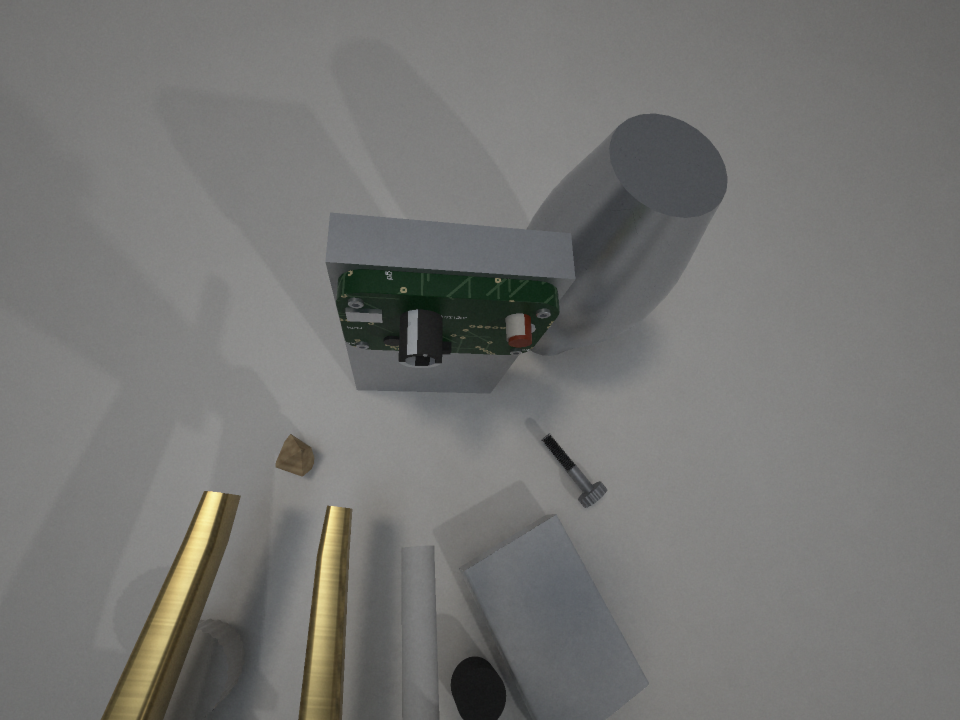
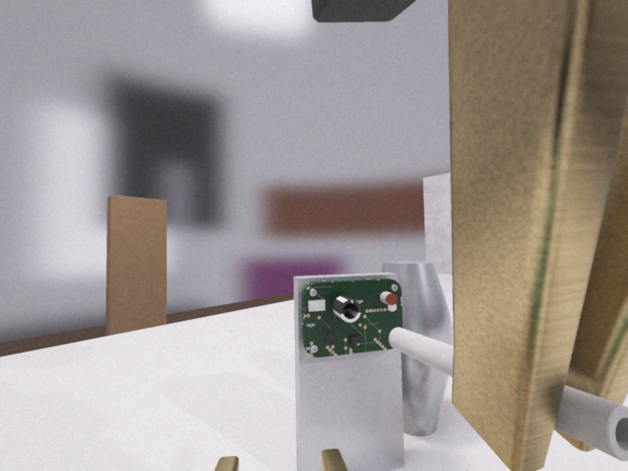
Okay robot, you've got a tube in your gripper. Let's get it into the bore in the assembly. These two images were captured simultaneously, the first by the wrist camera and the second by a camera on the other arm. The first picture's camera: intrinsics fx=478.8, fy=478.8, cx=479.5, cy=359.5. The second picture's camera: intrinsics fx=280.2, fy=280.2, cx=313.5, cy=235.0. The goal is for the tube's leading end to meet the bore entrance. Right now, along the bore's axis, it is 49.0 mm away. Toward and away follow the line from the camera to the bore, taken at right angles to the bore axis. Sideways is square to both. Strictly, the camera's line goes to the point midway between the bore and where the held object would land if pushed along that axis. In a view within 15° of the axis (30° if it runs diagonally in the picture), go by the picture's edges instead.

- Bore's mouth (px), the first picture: (420, 361)
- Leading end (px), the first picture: (417, 546)
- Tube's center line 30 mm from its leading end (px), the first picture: (420, 689)
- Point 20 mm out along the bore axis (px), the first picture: (419, 431)
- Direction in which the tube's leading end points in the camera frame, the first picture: [-0.07, -0.92, 0.38]
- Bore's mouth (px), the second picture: (350, 311)
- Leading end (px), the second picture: (398, 338)
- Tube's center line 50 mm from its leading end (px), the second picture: (531, 394)
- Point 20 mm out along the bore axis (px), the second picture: (365, 320)
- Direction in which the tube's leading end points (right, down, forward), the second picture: [-0.27, 0.12, 0.96]
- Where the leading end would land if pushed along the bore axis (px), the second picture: (351, 310)
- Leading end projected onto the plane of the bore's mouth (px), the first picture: (421, 361)
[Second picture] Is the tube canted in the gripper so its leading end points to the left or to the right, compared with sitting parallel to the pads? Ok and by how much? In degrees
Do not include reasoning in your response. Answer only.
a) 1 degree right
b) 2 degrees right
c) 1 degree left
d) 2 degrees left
d
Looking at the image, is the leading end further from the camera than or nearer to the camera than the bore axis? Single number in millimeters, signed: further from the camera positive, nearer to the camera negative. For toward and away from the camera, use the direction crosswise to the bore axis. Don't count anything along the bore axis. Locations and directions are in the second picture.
0.2
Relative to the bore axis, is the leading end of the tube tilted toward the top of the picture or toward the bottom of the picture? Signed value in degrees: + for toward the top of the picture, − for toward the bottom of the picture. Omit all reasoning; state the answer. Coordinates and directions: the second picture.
-4
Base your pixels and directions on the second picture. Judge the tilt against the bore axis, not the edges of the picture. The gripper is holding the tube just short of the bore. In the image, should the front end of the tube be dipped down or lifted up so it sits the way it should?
up
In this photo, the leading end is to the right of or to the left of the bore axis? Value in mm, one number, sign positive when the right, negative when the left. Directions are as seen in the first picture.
0.3
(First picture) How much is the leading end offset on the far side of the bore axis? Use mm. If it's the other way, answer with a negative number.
-0.1
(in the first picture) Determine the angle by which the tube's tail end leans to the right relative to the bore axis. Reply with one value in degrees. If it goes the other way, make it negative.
2
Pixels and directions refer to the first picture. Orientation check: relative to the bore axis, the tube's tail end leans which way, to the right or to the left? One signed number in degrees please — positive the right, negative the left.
2
